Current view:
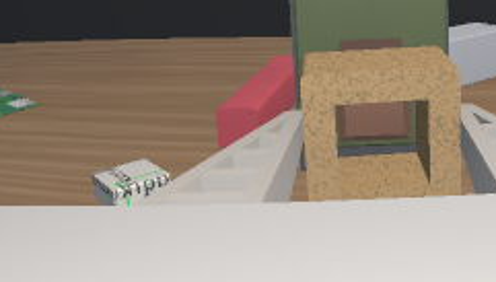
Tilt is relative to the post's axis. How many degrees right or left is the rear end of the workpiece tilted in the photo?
3° right.
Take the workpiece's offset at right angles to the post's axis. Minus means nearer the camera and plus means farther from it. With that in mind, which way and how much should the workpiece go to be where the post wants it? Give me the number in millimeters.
+1 mm
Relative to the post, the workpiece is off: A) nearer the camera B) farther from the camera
A
